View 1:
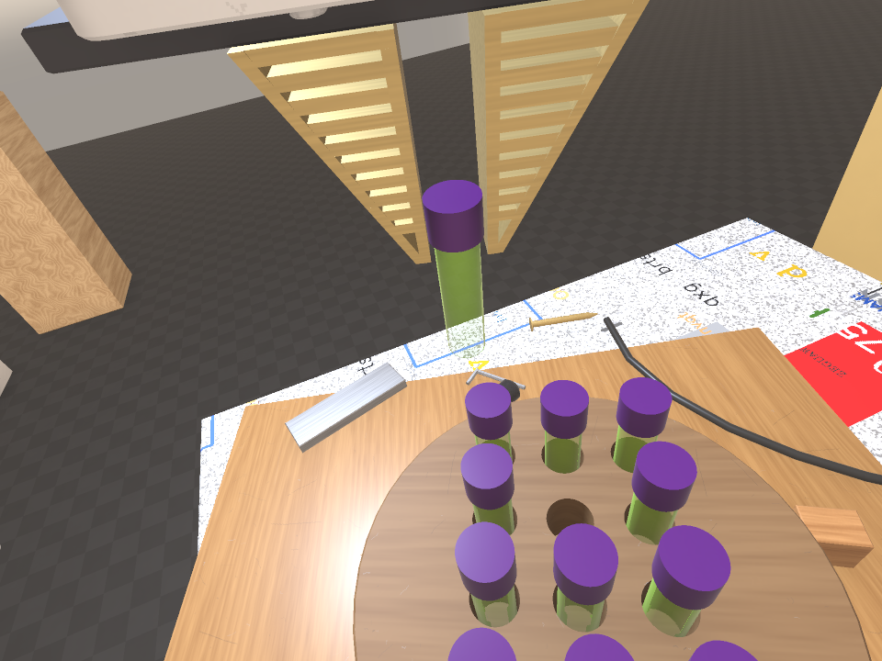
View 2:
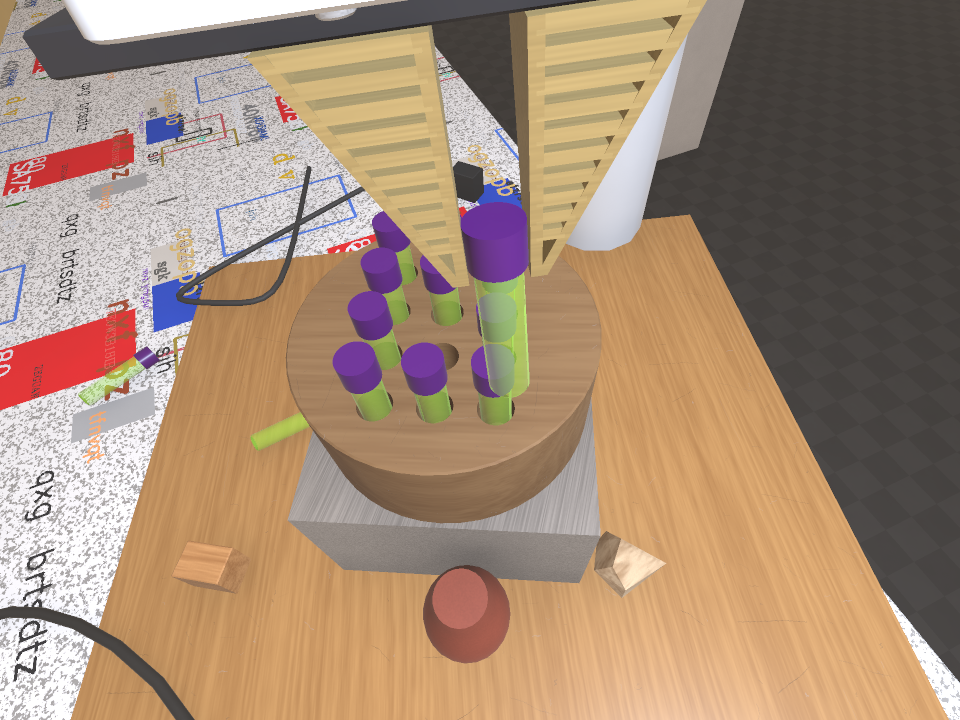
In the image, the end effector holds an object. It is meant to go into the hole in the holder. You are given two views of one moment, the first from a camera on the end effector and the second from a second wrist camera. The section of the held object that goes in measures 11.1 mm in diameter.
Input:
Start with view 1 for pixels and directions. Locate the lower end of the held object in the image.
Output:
(467, 345)

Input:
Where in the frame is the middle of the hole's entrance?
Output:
(570, 520)

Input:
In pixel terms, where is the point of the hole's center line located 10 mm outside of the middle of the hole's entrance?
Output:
(571, 502)

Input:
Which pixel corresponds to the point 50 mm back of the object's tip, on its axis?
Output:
(452, 201)

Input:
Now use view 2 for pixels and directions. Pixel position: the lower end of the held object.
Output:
(509, 383)

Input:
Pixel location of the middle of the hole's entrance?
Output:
(441, 356)

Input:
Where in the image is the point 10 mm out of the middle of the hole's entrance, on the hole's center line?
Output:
(438, 340)

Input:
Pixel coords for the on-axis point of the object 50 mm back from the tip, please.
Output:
(493, 226)

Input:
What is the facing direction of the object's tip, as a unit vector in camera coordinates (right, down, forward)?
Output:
[0.10, 0.66, 0.74]

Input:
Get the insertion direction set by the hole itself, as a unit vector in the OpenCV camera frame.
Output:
[0.06, 0.58, 0.81]

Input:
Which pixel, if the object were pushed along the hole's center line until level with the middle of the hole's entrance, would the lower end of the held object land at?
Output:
(510, 444)

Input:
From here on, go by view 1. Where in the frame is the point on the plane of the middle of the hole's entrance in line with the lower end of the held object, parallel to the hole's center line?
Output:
(479, 422)

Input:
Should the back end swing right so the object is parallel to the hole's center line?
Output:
No

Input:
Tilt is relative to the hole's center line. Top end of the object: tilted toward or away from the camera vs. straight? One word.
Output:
toward

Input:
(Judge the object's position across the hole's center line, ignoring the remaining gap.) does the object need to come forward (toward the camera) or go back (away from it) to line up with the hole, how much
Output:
forward, 36.1 mm
